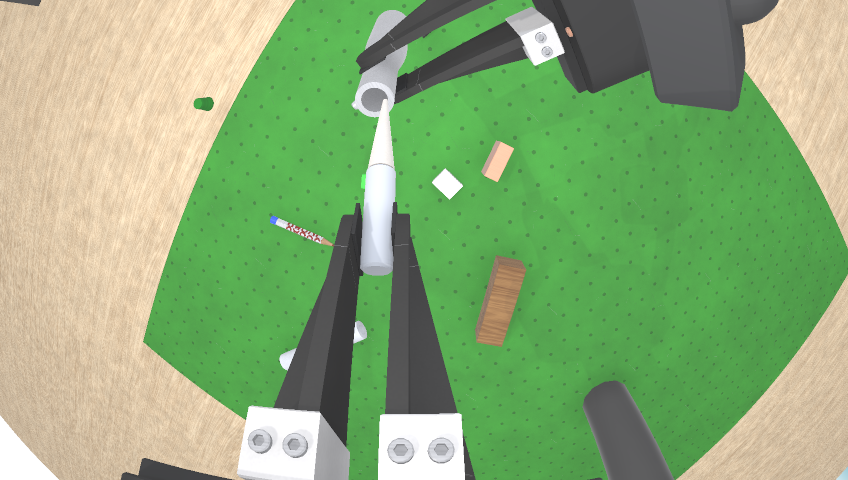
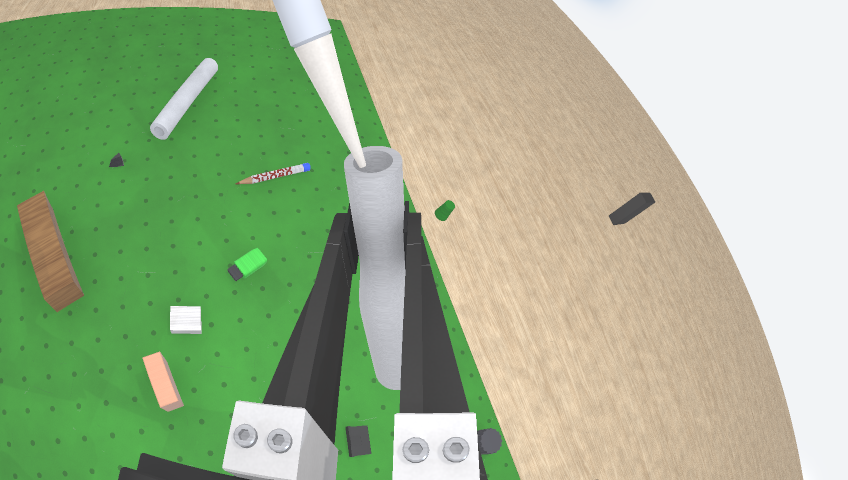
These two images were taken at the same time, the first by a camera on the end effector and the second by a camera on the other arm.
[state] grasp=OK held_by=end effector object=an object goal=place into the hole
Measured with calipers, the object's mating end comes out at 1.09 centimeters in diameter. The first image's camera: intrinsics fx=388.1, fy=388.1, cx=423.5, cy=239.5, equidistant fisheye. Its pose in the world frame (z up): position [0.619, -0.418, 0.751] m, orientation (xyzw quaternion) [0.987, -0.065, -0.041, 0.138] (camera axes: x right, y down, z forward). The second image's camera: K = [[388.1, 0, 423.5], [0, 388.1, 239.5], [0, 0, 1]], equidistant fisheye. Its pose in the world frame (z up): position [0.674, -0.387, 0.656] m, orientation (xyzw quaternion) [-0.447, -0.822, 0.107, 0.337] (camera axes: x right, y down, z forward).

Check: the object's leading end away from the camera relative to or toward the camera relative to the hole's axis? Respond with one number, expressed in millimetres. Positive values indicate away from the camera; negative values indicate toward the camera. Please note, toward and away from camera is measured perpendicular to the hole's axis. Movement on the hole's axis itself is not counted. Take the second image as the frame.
-3.9

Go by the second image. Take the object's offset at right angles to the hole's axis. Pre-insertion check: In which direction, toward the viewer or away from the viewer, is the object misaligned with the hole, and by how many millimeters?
Toward the viewer, 3.9 mm

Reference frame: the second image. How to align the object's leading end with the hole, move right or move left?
Right

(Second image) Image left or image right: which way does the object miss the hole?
Image left

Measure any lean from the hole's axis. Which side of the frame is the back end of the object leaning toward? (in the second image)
Left

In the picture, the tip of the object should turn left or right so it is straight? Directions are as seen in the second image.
left

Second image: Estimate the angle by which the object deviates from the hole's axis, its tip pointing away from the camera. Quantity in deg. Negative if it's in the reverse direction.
-13
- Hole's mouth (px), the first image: [374, 100]
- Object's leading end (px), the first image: [385, 100]
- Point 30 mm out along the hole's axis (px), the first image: [367, 131]
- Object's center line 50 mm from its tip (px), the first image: [380, 193]
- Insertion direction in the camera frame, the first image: [-0.01, -0.71, 0.70]
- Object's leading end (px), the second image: [362, 166]
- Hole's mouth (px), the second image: [372, 161]
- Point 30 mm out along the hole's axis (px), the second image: [364, 70]
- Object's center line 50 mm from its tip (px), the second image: [299, 7]
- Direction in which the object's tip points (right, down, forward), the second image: [0.29, 0.78, 0.55]
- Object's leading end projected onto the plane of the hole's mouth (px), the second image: [363, 169]
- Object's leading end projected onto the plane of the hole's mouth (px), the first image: [385, 99]

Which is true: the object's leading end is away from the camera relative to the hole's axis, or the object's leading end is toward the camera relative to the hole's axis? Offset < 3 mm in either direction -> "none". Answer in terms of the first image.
none

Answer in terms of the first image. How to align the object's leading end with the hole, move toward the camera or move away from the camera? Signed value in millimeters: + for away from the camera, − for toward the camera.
+1.3
